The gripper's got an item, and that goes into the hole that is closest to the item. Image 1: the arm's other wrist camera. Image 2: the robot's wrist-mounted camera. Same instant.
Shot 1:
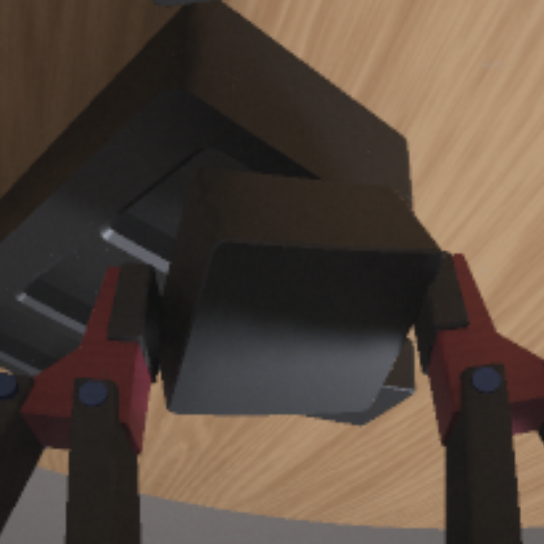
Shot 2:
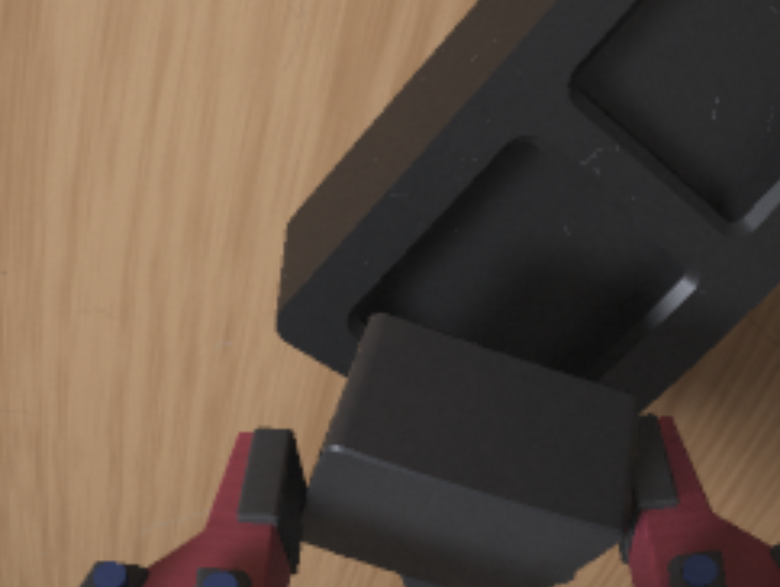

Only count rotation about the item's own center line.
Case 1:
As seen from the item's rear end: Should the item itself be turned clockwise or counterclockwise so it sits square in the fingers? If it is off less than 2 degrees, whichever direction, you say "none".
counterclockwise
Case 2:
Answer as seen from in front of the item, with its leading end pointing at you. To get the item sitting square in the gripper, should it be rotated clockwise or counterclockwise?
clockwise
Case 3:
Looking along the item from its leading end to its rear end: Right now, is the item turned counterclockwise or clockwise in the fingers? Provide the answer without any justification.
counterclockwise
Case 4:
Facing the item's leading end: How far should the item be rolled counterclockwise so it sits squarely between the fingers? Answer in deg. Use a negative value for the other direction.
-18
